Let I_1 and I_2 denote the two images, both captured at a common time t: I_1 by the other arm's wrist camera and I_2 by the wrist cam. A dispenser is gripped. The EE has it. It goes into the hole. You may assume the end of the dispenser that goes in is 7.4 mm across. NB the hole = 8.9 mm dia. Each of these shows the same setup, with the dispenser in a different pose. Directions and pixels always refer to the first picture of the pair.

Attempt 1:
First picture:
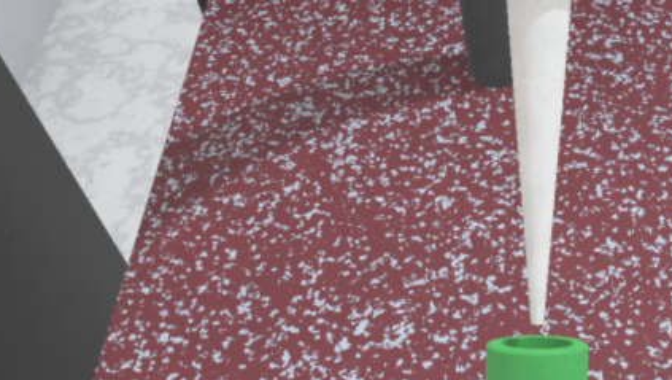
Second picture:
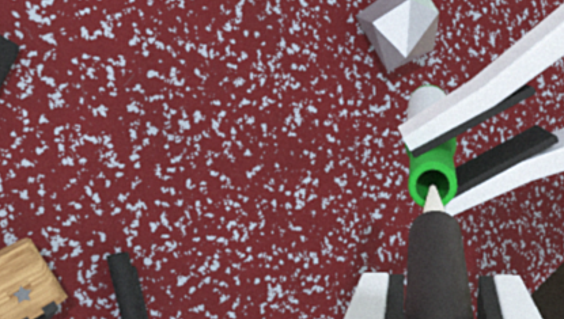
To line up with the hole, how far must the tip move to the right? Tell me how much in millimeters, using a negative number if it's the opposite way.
0.0
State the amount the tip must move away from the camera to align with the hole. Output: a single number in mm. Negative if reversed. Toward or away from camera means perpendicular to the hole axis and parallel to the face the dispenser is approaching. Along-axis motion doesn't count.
0.0
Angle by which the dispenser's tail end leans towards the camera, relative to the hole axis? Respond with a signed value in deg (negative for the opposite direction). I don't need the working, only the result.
0.0
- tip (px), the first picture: [537, 323]

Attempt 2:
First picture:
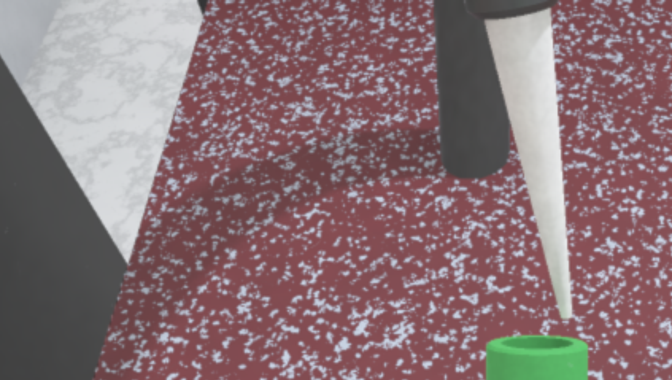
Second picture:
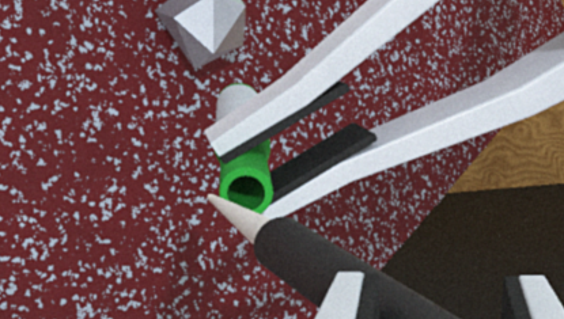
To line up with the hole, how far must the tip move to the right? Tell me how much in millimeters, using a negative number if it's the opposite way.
-3.7
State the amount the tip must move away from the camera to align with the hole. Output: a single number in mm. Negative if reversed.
-7.3
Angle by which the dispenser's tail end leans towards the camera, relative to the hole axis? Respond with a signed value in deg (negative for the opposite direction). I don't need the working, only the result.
18.9
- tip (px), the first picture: [566, 316]

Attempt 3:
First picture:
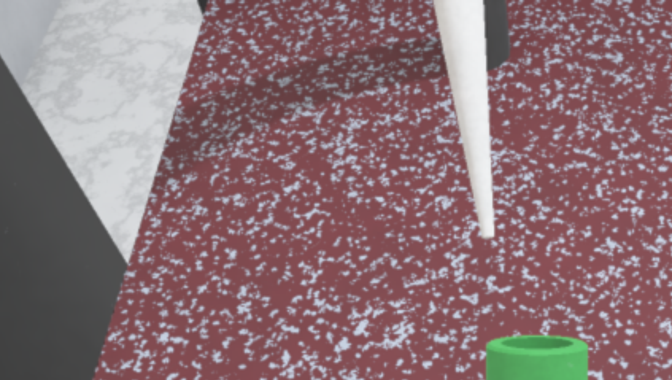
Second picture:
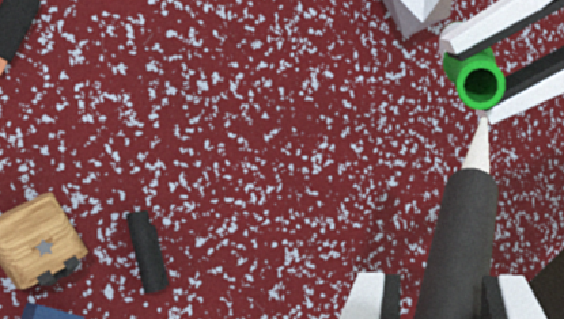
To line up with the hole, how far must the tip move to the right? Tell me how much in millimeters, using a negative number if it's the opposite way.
6.0
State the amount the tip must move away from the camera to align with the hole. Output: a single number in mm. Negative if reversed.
-3.0
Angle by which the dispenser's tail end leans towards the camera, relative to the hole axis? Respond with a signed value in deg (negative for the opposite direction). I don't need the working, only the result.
-12.3
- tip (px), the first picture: [488, 237]

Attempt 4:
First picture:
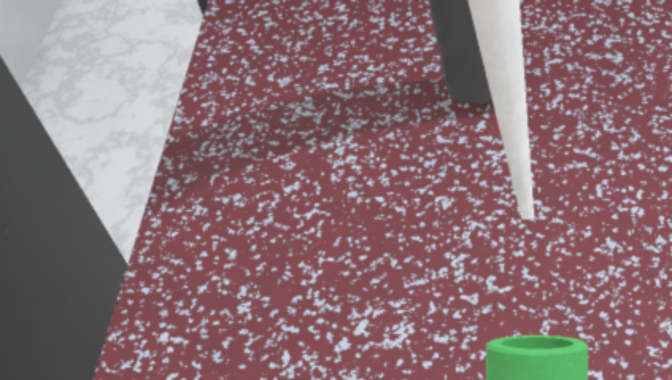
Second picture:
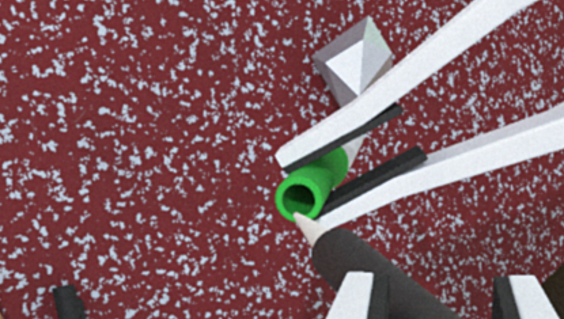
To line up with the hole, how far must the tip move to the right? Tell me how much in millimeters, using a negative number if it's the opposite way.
1.2
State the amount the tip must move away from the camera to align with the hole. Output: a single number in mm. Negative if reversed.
1.2
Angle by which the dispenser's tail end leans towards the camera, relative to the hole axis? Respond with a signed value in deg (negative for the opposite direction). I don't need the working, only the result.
19.1
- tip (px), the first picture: [527, 217]

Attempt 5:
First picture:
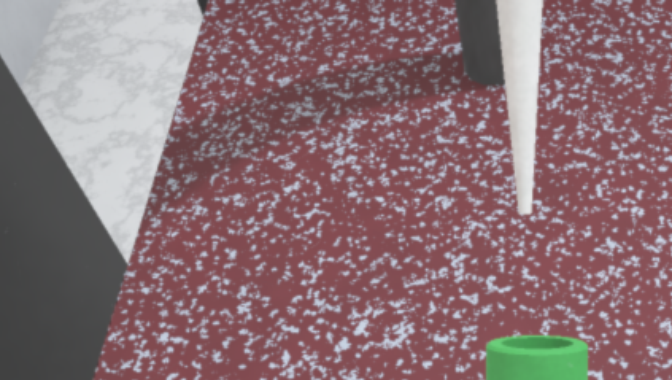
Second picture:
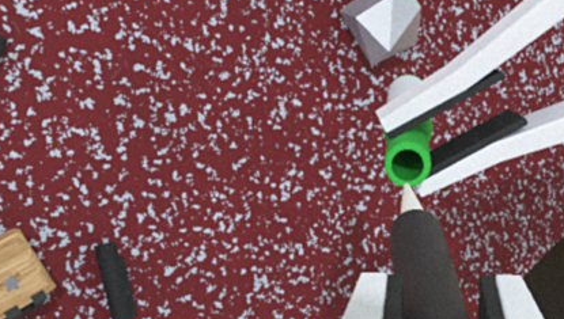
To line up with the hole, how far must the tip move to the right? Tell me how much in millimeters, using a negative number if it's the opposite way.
1.5
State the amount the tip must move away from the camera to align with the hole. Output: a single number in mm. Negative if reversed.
-1.0
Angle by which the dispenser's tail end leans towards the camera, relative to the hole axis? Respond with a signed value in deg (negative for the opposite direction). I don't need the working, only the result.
2.7
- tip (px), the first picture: [525, 213]

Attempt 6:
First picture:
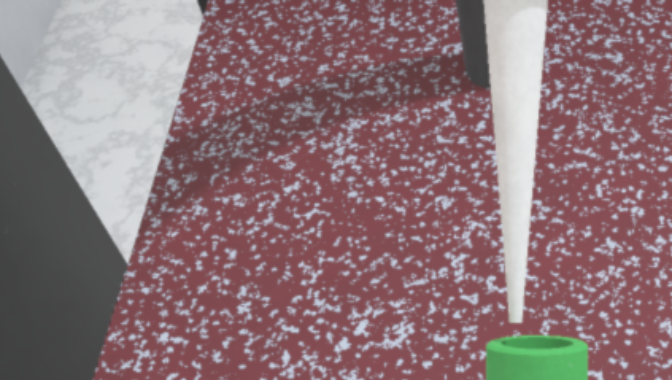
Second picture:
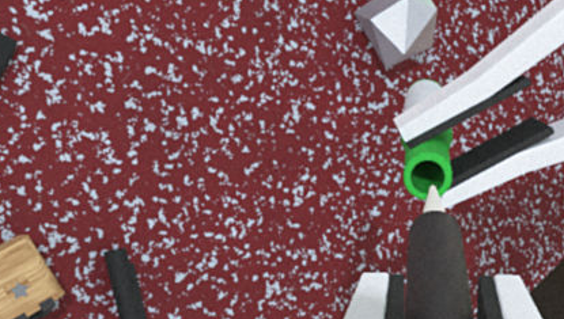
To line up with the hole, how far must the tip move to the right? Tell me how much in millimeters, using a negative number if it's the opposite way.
2.7
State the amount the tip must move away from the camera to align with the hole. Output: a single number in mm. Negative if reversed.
0.1
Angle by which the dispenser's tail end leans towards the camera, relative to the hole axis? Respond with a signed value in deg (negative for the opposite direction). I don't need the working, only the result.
0.0
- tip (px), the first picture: [515, 322]
